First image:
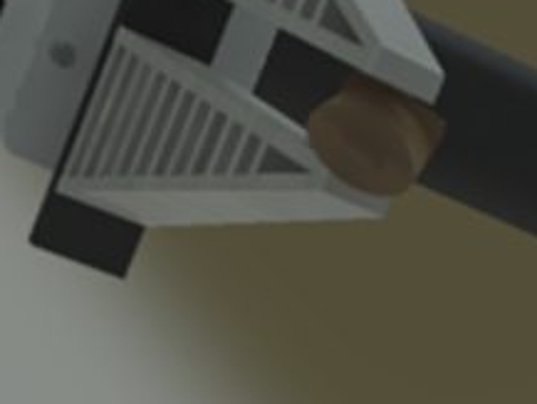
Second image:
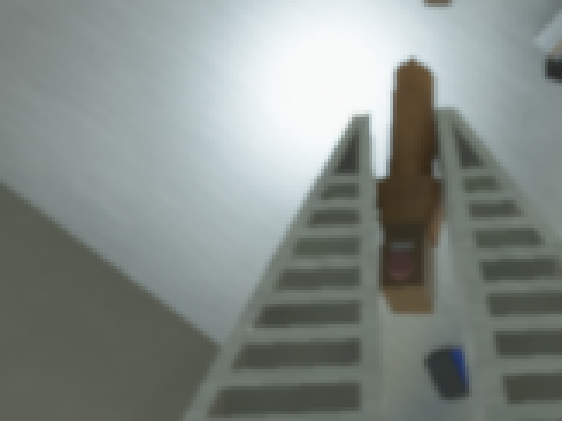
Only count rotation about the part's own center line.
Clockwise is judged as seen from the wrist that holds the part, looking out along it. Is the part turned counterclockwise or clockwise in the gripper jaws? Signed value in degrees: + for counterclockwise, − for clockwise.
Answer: 10
